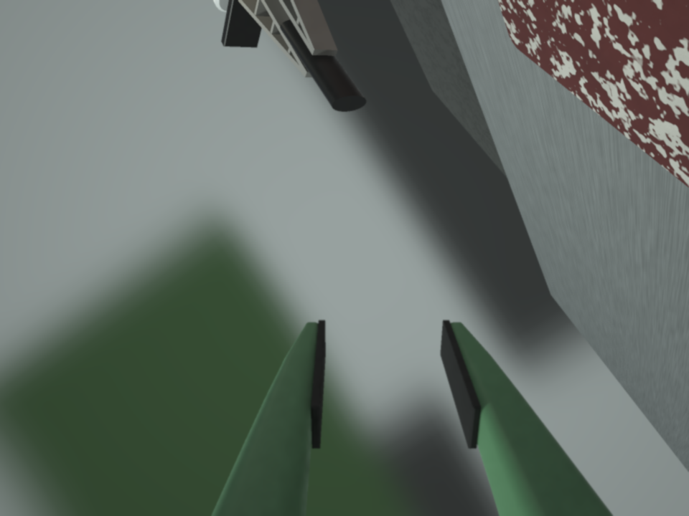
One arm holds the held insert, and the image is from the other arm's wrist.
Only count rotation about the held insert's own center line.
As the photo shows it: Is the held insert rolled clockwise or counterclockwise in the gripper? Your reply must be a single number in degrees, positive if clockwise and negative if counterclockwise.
0
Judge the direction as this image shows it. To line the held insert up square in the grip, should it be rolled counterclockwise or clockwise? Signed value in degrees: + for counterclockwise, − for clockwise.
0
